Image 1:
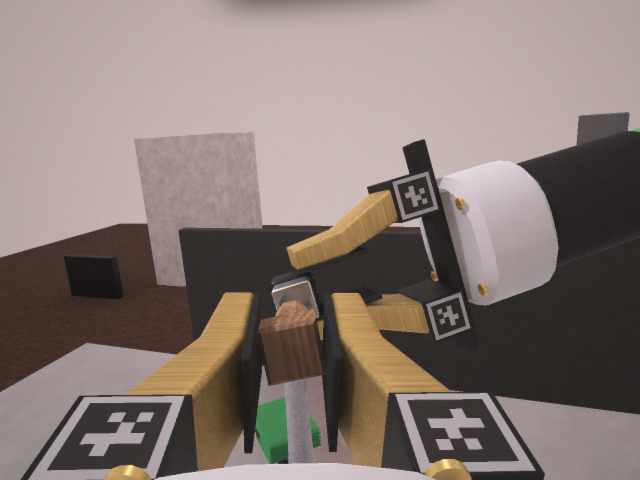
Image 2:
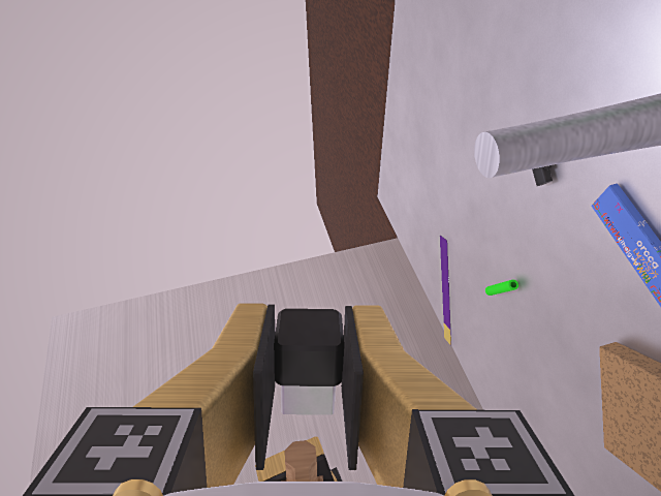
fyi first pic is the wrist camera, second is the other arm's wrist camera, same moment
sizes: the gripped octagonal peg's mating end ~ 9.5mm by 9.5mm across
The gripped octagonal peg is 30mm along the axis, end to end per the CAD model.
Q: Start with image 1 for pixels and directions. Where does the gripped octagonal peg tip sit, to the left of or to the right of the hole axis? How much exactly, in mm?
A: Left, 0.6 mm
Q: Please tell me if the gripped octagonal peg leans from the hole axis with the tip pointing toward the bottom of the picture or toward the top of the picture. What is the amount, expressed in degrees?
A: Up, 3 degrees
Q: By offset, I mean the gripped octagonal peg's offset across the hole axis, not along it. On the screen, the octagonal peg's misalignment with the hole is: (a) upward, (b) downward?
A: (a) upward
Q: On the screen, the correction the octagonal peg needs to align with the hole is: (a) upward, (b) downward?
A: (b) downward
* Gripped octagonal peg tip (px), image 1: [292, 316]
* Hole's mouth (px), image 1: [295, 304]
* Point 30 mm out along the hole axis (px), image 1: [294, 327]
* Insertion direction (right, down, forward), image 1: [-0.04, -0.08, 1.00]
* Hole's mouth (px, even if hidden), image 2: [308, 395]
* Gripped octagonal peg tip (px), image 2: [300, 453]
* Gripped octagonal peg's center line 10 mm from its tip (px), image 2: [301, 475]
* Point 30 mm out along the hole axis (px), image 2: [306, 467]
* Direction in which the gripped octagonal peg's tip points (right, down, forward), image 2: [-0.01, -0.89, -0.46]
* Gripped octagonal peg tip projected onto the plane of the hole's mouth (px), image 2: [301, 395]
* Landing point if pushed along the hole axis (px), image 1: [293, 299]
